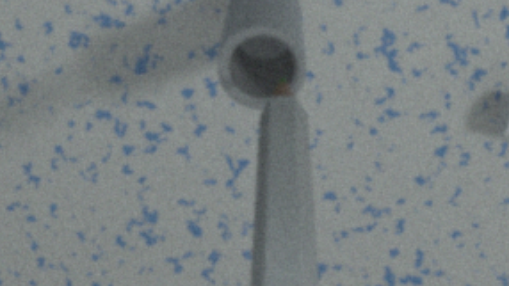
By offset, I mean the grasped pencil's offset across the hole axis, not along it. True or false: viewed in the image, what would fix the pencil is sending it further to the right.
False
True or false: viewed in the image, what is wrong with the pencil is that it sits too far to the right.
True
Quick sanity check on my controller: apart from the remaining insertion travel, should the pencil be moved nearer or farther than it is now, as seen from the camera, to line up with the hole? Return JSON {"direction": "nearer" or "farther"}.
{"direction": "farther"}
